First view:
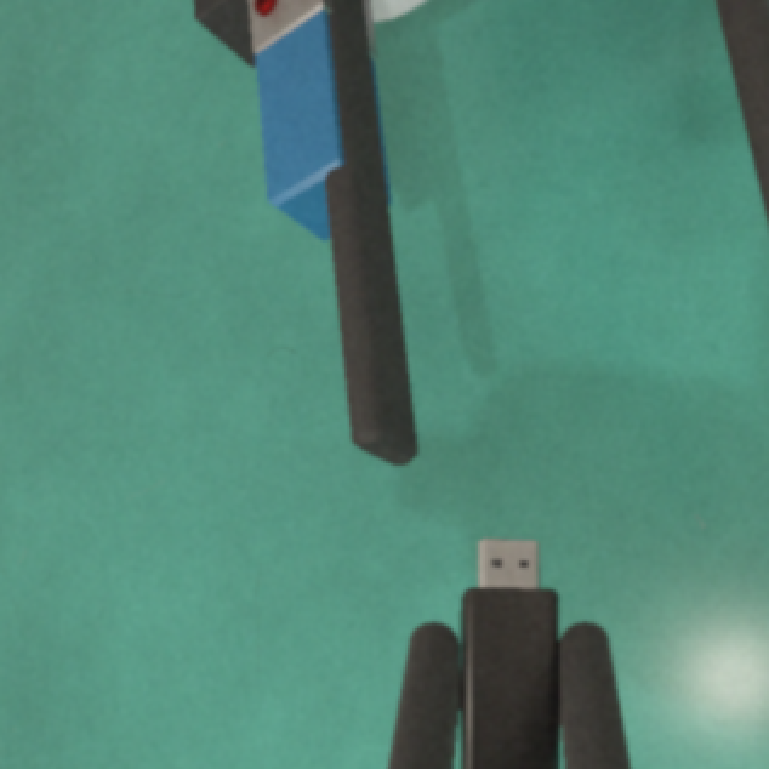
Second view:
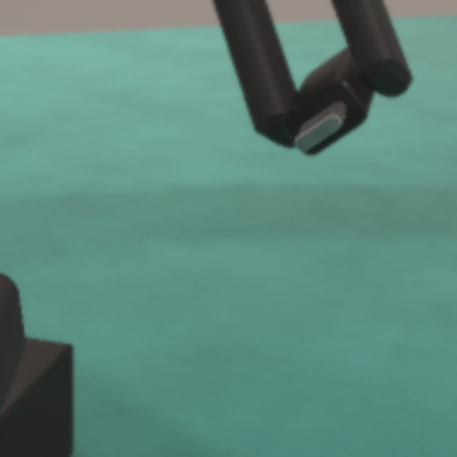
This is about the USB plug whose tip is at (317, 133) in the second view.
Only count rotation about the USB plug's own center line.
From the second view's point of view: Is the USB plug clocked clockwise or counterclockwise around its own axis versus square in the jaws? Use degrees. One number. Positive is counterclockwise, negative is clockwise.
8

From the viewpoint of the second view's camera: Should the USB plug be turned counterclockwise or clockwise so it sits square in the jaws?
Clockwise

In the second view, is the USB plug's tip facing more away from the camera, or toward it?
Toward

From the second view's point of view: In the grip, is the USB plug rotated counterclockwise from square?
Yes
